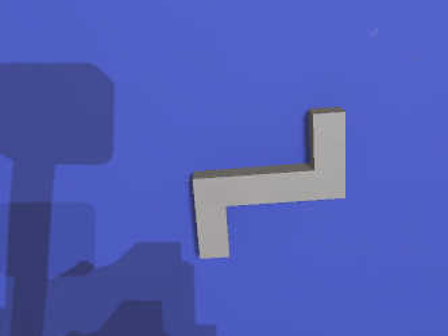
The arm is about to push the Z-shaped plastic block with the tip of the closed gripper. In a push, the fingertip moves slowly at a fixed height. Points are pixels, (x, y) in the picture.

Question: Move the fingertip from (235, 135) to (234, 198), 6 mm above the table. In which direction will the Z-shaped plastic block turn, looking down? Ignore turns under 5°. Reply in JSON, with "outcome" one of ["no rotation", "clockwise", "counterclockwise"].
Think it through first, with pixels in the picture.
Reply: In the picture, it goes mostly down.
The center of mass is at (268, 184).
The push's line passes left of the center of mass.
Pushing down, left of the center of mass, turns it counterclockwise.
Answer: {"outcome": "counterclockwise"}
